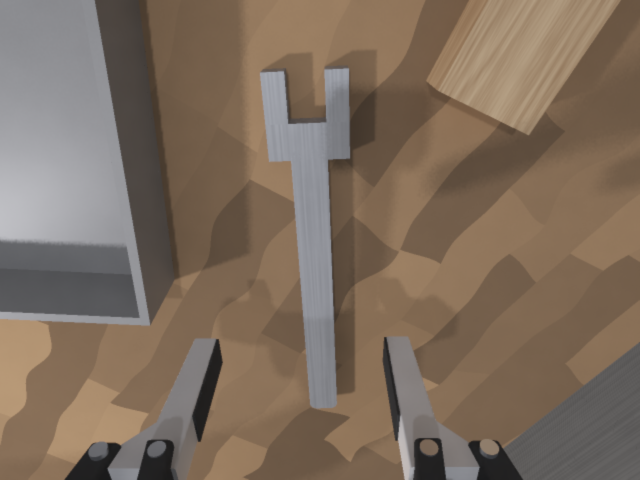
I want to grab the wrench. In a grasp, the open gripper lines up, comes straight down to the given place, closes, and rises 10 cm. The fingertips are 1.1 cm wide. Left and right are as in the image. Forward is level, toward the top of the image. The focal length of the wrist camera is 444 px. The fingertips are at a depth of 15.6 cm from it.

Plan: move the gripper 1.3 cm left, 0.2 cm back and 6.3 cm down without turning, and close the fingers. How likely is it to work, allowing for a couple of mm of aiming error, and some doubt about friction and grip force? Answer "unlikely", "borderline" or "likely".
borderline

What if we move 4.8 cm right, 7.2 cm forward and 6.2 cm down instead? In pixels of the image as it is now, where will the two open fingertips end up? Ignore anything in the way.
[354, 103] and [500, 100]

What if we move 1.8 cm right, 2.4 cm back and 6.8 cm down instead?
[288, 293] and [399, 292]
